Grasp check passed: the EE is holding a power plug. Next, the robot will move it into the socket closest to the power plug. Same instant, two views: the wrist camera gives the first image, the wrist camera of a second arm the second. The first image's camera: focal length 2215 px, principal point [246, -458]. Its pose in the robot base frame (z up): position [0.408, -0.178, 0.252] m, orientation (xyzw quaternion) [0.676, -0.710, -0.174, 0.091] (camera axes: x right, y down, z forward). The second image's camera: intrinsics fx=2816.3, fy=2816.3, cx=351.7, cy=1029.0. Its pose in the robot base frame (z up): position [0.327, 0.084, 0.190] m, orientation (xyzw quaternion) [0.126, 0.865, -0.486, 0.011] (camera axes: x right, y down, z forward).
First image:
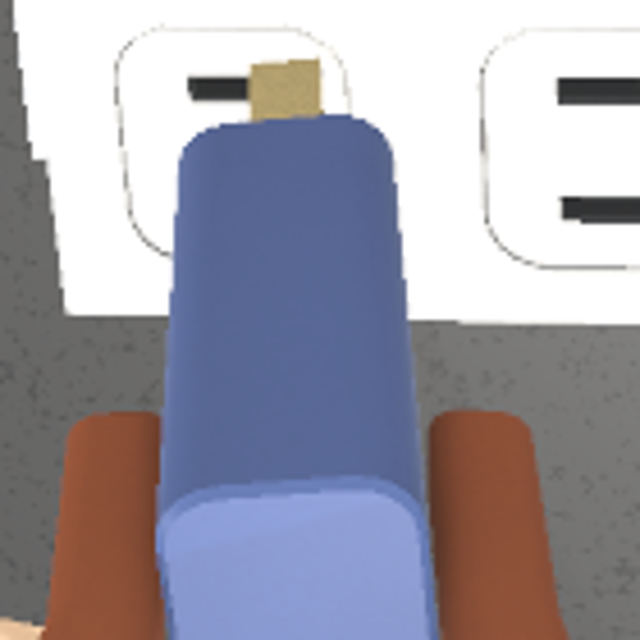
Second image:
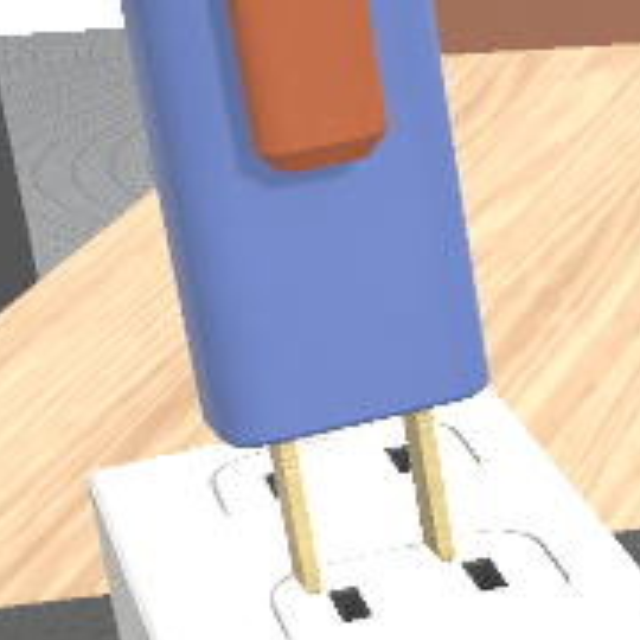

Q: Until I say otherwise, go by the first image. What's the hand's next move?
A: Tilt the power plug's rear end 5.5 degrees left, pivoting on its leading end. Shift the power plug 0.47 cm left and 0.38 cm away from the camera. Then push it straight in.
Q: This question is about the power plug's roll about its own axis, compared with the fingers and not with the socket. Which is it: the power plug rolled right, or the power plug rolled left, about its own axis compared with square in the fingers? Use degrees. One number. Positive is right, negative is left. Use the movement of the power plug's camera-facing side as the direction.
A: -5.2
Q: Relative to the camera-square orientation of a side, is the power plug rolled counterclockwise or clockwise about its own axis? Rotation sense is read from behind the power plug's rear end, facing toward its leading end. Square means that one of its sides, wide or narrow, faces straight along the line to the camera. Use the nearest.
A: counterclockwise
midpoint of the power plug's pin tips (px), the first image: [292, 125]
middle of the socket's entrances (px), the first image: [235, 148]
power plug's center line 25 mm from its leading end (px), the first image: [296, 317]
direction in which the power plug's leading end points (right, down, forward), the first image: [0.01, -0.36, 0.93]
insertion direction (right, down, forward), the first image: [0.11, -0.37, 0.92]
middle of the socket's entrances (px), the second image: [417, 589]
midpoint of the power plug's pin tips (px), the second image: [374, 570]
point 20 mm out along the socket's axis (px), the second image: [387, 378]
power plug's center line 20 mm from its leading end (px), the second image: [336, 356]
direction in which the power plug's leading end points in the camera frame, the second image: [0.17, 0.88, 0.44]
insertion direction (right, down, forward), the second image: [0.14, 0.84, 0.53]
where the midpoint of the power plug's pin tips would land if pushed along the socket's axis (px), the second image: [375, 574]
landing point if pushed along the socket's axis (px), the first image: [292, 122]
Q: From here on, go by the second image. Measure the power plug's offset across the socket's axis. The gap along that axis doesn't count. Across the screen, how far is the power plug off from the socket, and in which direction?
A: 3.6 mm to the left
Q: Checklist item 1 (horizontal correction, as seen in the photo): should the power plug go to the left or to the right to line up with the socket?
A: Right
